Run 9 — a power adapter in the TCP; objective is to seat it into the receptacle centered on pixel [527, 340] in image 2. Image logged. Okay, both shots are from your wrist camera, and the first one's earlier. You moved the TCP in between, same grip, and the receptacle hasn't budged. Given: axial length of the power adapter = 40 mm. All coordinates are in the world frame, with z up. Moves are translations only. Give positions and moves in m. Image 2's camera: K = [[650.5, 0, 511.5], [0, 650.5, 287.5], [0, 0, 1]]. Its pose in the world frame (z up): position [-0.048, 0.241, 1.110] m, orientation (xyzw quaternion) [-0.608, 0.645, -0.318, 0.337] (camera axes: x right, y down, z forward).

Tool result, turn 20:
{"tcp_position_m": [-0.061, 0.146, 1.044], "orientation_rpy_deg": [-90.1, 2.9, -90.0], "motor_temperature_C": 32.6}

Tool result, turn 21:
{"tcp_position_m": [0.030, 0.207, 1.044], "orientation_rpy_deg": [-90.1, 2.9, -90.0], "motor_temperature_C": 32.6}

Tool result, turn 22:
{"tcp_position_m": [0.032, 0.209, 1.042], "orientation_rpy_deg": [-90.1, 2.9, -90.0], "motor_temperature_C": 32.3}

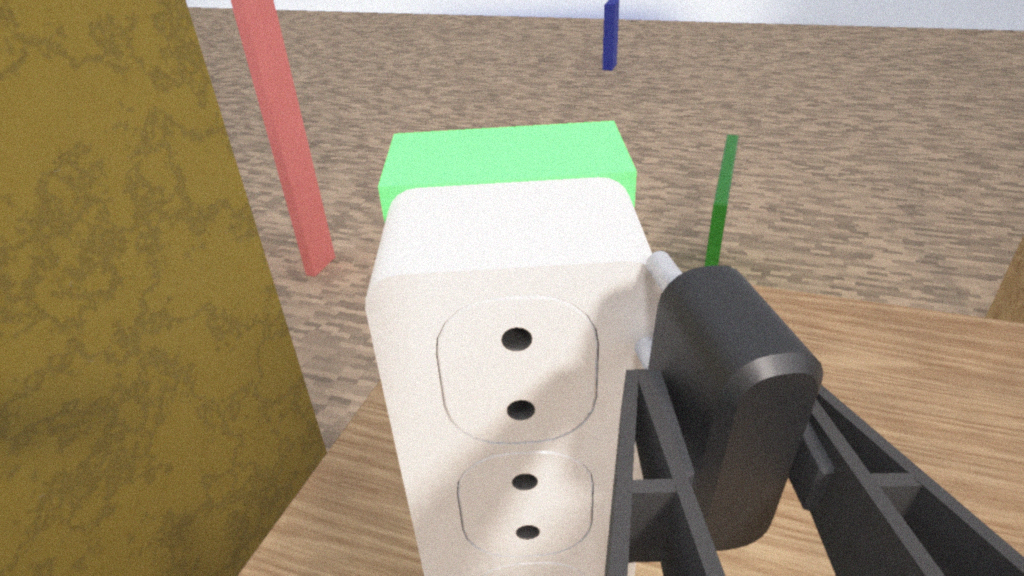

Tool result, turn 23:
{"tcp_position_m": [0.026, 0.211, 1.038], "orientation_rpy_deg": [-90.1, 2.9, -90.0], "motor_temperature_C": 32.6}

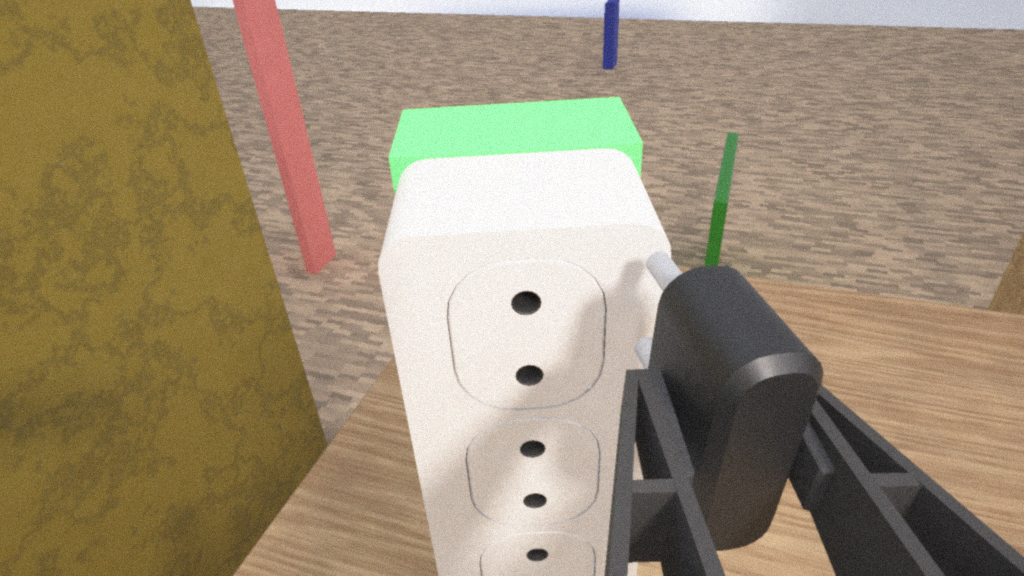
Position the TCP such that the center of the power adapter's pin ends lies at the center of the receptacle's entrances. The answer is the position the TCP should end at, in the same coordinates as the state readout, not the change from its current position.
[0.033, 0.234, 1.026]

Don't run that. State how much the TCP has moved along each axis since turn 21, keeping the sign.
[-0.004, 0.004, -0.006]
